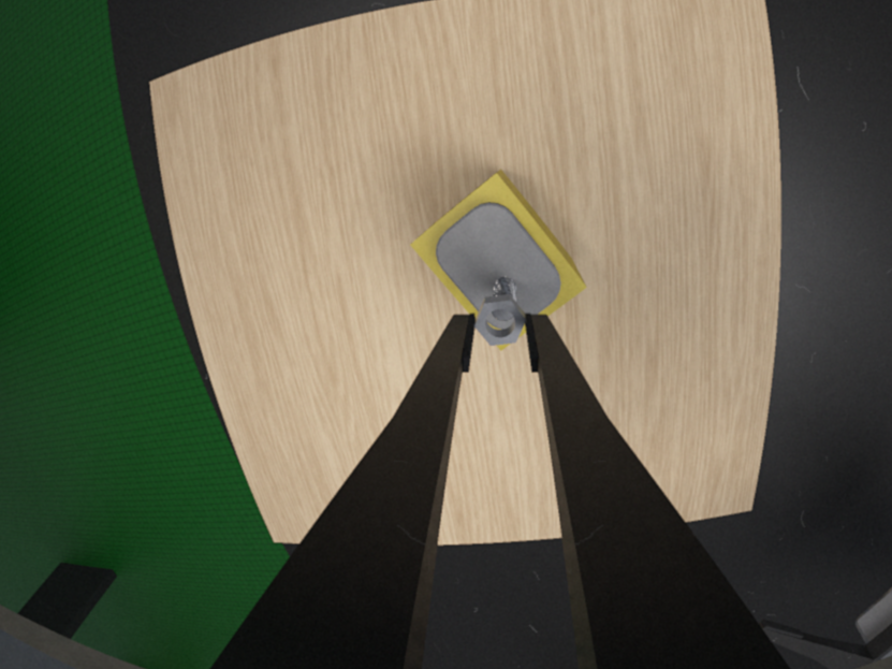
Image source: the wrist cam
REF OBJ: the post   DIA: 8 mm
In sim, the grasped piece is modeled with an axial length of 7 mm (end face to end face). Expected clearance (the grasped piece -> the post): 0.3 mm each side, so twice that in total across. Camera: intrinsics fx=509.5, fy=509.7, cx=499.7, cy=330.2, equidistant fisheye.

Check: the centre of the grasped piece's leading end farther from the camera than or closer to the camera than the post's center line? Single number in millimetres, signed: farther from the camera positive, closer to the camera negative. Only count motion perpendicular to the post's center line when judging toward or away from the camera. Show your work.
Leading end at (500, 316), post at (503, 309)
Gap along the axis ≈ 9.8 mm
Pushed straight on, it lands at (501, 306)
Its miss has a component of 3.4 px closer to the camera
Scale that way ≈ 3.04 px/mm
Offset = 3.4 / 3.04 = 1.1 mm
=> -1.1
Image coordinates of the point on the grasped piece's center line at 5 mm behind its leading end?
(500, 321)
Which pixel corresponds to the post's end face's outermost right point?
(515, 310)
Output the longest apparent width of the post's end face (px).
24 px
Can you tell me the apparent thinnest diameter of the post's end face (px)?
23 px
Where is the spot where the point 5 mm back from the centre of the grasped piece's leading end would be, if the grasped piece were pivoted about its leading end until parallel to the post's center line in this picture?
(499, 321)
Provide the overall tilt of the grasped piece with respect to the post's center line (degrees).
2°
